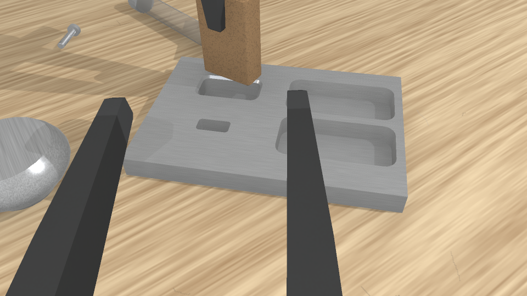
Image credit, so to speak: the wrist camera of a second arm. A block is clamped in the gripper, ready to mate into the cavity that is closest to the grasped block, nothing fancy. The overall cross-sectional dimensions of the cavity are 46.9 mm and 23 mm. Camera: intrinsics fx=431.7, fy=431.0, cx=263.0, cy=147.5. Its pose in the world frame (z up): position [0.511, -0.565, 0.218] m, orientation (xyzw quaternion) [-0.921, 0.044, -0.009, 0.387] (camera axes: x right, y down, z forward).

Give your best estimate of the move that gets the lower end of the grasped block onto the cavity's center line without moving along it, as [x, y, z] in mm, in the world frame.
[-3.8, -10.7, 0.0]

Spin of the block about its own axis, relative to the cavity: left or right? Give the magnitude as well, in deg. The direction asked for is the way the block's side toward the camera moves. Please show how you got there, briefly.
Across its bottom, its midline runs from (211, 64) to (255, 80)
Matched to the cavity, that would run from (207, 69) to (259, 74)
So it's rolled about 21° left
So: 21 deg left

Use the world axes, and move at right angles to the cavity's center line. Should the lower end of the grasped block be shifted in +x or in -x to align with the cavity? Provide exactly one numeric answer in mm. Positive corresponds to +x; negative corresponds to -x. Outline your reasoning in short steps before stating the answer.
Move right ≈ -4.0 mm, along [1.00, 0.01, 0.00]
Move away from the camera ≈ -10.6 mm, along [-0.01, 1.00, 0.00]
x: -4.0 × 1.0 + -10.6 × -0.01 = -3.9 mm
So: -3.9

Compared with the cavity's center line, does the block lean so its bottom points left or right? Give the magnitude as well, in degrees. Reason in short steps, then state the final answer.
Bottom at (232, 72)
50 mm back along its center line: (228, 13)
If it were straight, that would be at (228, 13)
The difference has a component of 0.0 px right
At about 1.41 px/mm, that's 0.0 / 1.41 = 0.0 mm
Its back end leans asin(0.0 / 50) = 0° that way
So: 0 deg

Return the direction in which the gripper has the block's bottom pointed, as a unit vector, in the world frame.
[0.00, 0.00, -1.00]

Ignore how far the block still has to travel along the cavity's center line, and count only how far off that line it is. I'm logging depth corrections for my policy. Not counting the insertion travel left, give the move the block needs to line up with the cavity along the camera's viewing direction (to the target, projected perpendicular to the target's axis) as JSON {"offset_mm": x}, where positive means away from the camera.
{"offset_mm": -10.6}

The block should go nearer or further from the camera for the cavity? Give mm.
Nearer, 10.6 mm.

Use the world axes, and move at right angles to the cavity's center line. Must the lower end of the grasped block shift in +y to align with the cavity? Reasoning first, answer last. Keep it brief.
Move right ≈ -4.0 mm, along [1.00, 0.01, 0.00]
Move away from the camera ≈ -10.6 mm, along [-0.01, 1.00, 0.00]
y: -4.0 × 0.01 + -10.6 × 1.0 = -10.6 mm
So: No

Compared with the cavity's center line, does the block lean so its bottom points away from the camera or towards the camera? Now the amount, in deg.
0 deg

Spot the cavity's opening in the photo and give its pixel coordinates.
(229, 87)

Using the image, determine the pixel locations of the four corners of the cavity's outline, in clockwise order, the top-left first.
(204, 75), (261, 81), (255, 99), (196, 92)

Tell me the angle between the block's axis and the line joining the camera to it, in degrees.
56

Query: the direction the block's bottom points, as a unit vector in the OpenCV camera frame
[0.02, 0.71, 0.70]

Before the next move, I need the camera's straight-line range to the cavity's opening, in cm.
34.2 cm

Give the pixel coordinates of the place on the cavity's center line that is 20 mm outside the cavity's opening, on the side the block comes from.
(227, 65)

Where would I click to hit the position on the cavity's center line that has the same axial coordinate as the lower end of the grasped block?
(228, 80)

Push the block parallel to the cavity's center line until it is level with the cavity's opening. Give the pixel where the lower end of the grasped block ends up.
(233, 78)

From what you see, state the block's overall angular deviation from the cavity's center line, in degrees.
0
